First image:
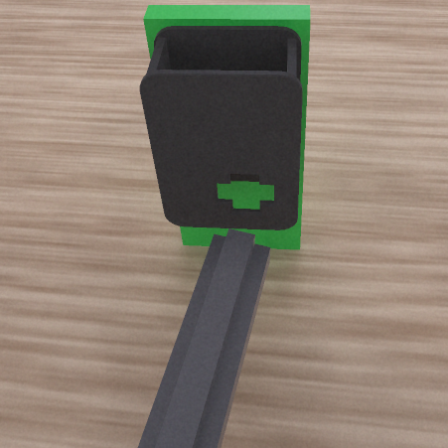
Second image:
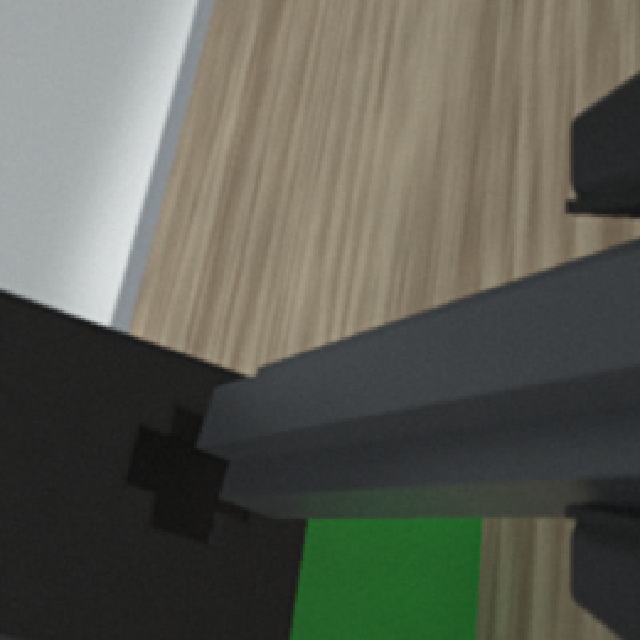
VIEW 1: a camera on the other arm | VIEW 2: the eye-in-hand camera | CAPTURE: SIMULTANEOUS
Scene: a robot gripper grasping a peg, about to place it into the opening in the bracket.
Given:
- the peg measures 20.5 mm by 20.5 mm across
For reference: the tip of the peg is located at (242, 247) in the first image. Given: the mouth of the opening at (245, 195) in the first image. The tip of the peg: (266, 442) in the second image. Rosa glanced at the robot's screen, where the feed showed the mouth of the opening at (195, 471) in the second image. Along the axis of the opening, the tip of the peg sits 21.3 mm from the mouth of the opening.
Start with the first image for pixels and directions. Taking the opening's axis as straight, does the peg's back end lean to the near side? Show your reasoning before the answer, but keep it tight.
If it were straight, the peg would be seen about 55° from end-on
It's seen about 59° from end-on
Its back end leans 59 - 55 = 4° to the far side, so its tip points to the near side
=> no
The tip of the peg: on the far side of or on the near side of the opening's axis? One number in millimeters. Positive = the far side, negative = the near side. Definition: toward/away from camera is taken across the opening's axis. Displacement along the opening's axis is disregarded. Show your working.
The first image: tip at (242, 247), opening at (245, 195)
The second image: tip at (266, 442), opening at (195, 471)
Let g be the gap along the axis, d the offset away from the first image's camera, and s the offset to the right in the first image
s ≈ 0.3 mm
In the first image it looks 18.4 mm out along the axis: 0.77 g + 0.64 d = 18.4
In the second image it looks 2.4 mm across the axis (down is positive): 0.81 d - 0.59 s = 2.4
Solving: g = 21.3 mm, d = 3.2 mm
=> 3.2
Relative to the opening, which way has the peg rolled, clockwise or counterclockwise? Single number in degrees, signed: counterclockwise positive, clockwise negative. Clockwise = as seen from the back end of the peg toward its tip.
-2
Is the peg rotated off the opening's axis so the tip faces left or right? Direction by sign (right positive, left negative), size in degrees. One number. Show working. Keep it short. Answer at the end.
Tip at (242, 247)
50 mm back along its center line: (197, 392)
If it were straight, that would be at (230, 395)
The difference has a component of 33.4 px left
At about 3.43 px/mm, that's 33.4 / 3.43 = 9.7 mm
Its back end leans asin(9.7 / 50) = 11° that way, so its tip points right
=> 11
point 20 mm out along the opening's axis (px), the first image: (241, 239)
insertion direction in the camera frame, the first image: [0.08, -0.64, 0.76]
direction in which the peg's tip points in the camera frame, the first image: [0.27, -0.66, 0.70]
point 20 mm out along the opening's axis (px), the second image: (243, 438)
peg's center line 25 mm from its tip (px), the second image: (349, 427)
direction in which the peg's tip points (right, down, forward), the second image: [-0.33, 0.18, 0.93]
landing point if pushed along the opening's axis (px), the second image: (213, 476)
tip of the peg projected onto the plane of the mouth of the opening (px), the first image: (245, 200)
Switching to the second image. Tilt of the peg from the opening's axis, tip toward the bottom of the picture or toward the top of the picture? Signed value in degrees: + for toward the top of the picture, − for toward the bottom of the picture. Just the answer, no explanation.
12
